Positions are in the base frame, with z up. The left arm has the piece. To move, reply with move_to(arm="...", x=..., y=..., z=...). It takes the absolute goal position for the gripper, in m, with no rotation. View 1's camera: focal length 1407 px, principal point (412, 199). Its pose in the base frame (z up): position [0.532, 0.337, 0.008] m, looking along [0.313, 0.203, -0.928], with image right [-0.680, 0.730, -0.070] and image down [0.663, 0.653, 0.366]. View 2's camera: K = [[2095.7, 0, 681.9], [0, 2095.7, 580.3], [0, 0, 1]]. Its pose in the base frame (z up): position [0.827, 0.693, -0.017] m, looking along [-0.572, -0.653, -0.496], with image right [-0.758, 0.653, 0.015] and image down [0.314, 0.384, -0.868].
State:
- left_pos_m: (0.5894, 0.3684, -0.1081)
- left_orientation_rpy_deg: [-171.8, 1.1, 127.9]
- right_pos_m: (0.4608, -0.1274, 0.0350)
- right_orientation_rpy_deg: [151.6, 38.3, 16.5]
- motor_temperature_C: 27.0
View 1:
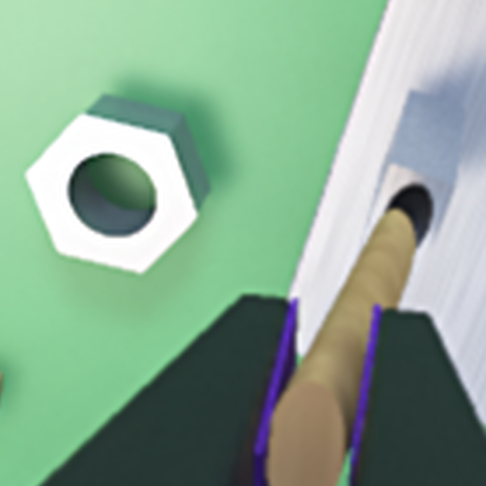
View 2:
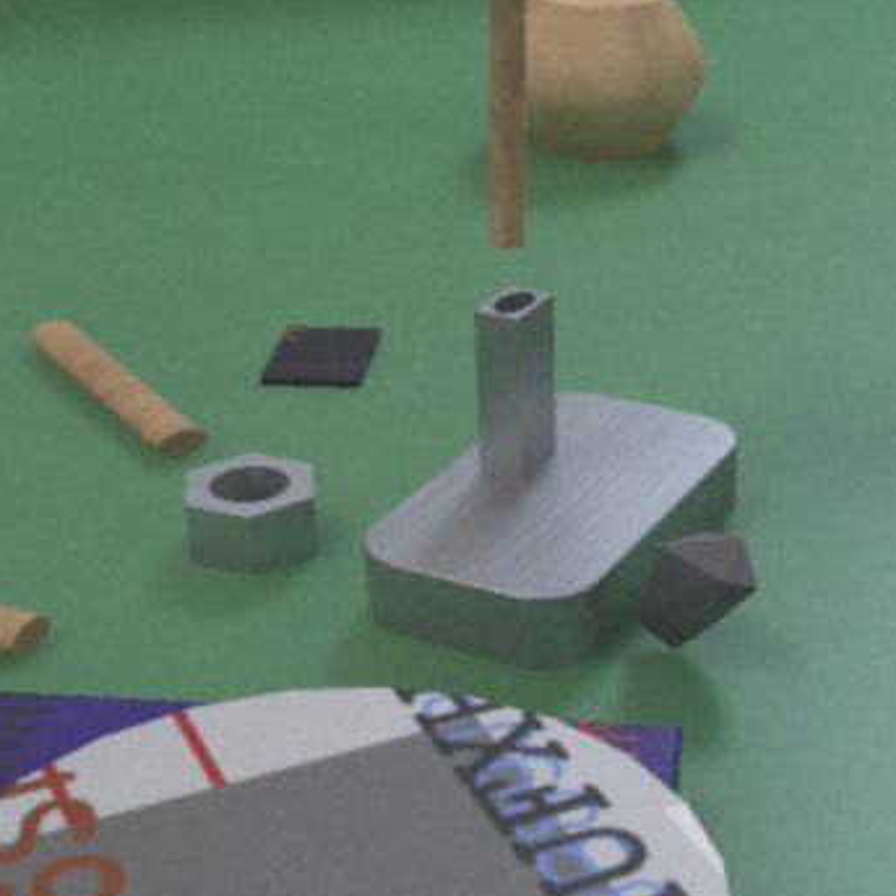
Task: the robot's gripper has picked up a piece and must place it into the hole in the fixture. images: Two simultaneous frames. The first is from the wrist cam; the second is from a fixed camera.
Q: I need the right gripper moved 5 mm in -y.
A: move_to(arm="right", x=0.4608, y=-0.1324, z=0.0350)
